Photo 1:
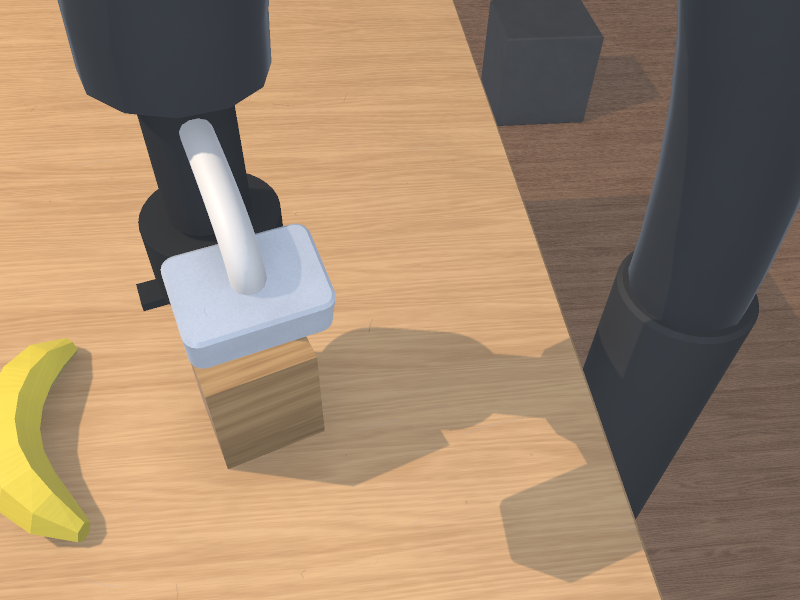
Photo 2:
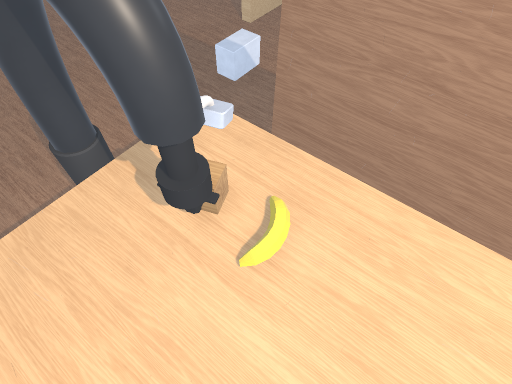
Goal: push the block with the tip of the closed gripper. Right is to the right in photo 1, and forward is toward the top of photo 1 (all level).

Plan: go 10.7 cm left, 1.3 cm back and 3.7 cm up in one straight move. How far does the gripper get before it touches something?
All the way
